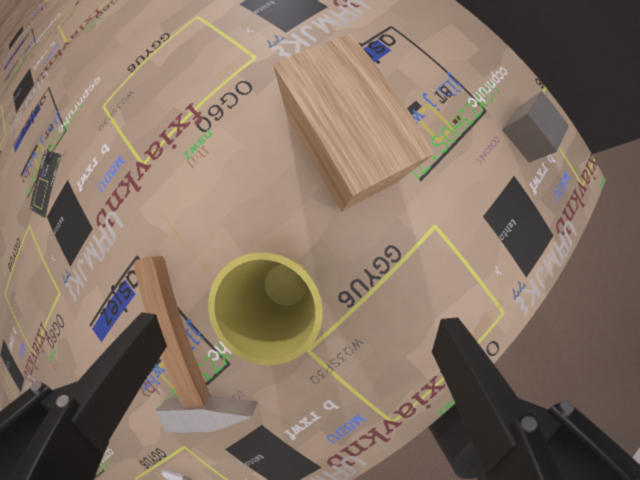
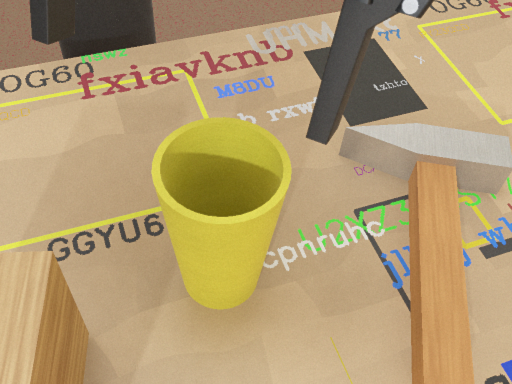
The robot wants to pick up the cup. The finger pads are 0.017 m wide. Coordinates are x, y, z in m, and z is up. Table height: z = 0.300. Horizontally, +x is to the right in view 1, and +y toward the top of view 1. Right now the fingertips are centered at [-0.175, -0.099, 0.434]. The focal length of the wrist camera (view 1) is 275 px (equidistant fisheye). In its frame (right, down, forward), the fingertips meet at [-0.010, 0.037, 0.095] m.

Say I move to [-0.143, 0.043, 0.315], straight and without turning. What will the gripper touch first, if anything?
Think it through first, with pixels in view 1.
Path of the gripper's tip: [292, 342] to [345, 118]
Height above the table: 0.134 m to 0.015 m
After 0.104 m, a finger hits the block at [419, 162].
Answer: The block
